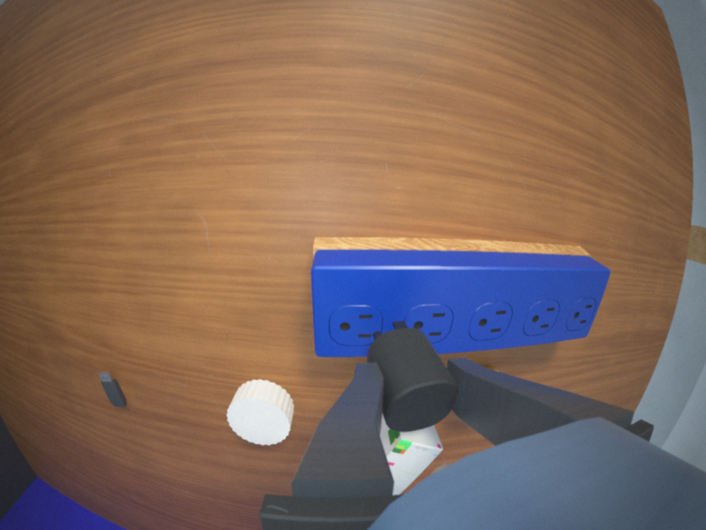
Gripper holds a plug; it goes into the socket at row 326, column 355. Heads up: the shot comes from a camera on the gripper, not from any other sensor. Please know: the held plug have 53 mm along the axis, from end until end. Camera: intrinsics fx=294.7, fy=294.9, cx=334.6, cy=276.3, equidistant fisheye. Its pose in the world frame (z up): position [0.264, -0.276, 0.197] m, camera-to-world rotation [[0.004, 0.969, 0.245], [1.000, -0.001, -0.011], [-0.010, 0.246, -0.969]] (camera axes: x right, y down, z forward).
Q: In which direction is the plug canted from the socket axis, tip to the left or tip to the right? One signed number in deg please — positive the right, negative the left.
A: -8
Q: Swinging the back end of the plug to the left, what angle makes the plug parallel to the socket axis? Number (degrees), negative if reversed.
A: +8
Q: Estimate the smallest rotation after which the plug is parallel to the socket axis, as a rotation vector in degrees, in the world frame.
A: [8, -1, -1]
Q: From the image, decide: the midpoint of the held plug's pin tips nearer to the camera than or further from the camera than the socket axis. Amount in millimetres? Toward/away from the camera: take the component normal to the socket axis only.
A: 3.4 mm further
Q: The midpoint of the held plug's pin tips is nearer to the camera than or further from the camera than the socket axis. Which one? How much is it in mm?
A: 3.4 mm further
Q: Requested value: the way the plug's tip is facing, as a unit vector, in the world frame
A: [-0.19, -0.14, -0.97]
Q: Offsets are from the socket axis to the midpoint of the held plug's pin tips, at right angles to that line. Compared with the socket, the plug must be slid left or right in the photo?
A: Left
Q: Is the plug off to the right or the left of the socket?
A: It's off to the right.
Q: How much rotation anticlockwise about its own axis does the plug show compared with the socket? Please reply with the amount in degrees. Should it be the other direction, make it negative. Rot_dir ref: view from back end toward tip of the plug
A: 0
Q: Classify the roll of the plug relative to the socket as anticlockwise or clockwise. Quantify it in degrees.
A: 0 degrees
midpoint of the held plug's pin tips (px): (387, 332)
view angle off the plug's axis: 40 degrees
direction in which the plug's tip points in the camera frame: [-0.13, -0.42, 0.90]
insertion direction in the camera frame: [0.01, -0.42, 0.91]
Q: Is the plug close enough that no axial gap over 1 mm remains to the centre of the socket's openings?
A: no
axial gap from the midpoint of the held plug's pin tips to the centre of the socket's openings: 6.0 mm
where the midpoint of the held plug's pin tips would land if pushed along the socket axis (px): (385, 326)
